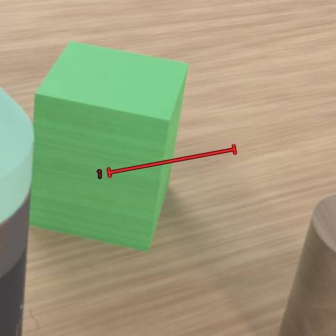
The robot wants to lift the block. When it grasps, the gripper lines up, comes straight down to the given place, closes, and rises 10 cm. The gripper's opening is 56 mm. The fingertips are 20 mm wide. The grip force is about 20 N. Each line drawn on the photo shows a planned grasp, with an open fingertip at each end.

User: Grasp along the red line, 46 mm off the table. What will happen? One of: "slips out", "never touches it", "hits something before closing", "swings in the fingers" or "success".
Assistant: slips out
